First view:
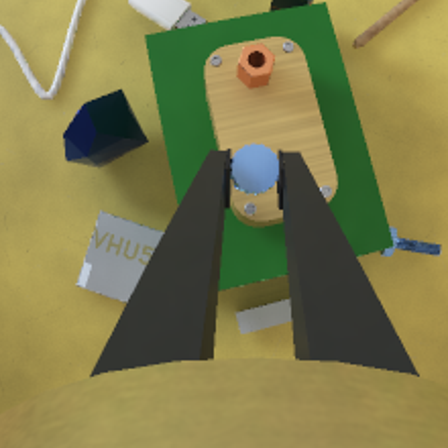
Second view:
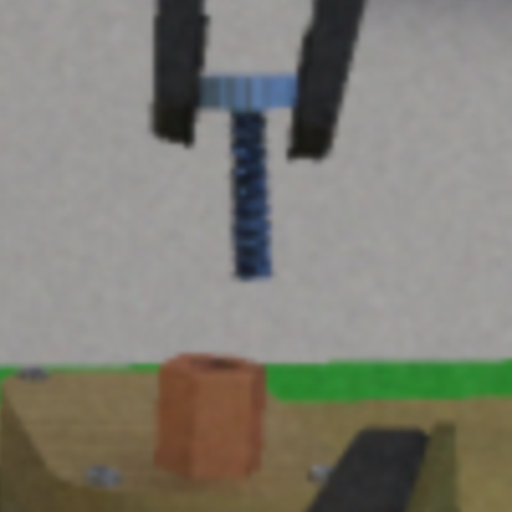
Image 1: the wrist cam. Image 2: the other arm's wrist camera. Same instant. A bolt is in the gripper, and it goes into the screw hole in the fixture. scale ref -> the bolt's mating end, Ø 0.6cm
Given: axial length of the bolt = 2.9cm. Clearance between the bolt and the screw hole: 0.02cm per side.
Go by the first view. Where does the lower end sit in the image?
(241, 182)

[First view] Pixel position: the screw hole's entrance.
(256, 59)

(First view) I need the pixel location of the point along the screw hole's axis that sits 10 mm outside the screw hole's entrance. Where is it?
(258, 48)

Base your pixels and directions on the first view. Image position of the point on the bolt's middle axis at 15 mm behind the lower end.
(248, 175)

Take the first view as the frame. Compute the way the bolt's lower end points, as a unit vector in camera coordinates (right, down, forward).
[-0.24, 0.21, 0.95]

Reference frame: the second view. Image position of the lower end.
(252, 277)

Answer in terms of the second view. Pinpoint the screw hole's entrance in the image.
(213, 363)

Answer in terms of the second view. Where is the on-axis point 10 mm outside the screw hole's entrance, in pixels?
(218, 283)

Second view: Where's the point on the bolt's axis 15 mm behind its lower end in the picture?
(249, 172)

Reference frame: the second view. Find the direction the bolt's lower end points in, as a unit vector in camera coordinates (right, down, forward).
[0.01, 0.99, 0.14]

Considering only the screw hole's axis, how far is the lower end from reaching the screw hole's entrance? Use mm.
4 mm

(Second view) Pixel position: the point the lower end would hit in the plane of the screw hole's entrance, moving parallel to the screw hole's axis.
(251, 303)

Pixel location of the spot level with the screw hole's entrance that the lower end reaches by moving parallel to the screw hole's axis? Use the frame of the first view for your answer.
(241, 184)

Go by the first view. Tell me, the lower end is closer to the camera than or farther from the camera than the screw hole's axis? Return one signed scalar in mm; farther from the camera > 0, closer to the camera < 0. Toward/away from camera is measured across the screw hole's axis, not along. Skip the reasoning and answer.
-45

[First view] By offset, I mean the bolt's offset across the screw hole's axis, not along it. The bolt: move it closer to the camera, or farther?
Farther

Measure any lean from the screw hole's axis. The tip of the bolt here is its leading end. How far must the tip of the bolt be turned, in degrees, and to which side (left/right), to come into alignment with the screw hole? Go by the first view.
6 degrees, right

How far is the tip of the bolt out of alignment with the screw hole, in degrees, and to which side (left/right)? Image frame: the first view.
6 degrees, left

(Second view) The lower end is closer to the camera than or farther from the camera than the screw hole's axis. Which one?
farther

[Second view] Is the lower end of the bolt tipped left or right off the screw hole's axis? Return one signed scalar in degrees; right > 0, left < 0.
6

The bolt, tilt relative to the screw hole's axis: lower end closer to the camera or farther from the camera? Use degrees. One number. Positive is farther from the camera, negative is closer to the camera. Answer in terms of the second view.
-2
